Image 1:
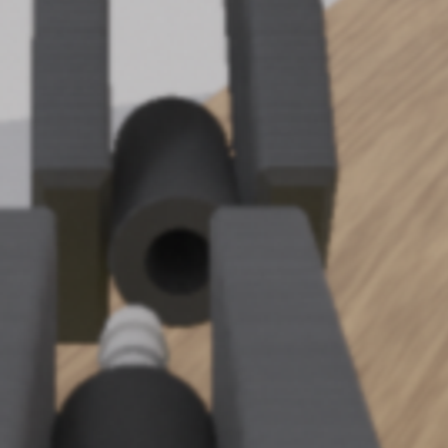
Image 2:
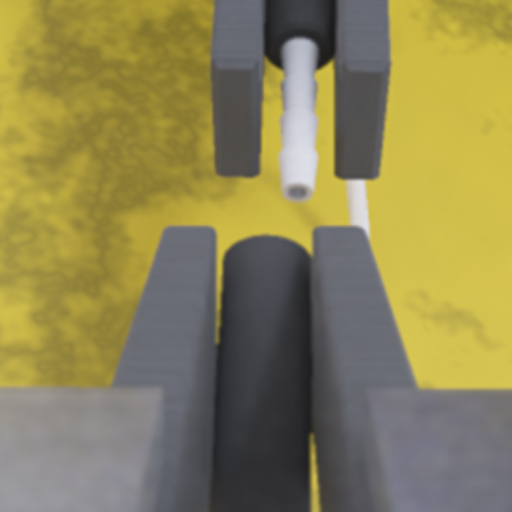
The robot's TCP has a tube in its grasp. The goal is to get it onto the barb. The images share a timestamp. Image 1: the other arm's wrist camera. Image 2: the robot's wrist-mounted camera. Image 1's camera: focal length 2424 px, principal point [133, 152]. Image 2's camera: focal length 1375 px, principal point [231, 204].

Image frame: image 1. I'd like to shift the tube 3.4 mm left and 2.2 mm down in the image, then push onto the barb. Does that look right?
Yes. It's already straight, so go ahead.
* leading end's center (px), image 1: [179, 261]
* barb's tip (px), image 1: [133, 332]
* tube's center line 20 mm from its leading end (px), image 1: [175, 201]
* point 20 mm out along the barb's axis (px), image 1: [133, 265]
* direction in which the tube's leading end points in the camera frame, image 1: [0.00, 0.21, -0.98]
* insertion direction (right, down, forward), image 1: [0.00, 0.19, -0.98]
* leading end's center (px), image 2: [267, 260]
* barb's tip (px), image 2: [297, 192]
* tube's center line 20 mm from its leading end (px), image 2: [263, 410]
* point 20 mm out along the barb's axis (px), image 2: [295, 329]
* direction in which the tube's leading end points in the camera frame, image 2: [0.04, -0.77, 0.63]
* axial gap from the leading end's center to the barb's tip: 12.0 mm
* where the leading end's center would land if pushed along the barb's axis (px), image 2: [269, 180]
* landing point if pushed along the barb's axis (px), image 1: [183, 302]
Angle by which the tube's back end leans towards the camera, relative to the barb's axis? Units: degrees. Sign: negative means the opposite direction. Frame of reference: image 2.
0.9
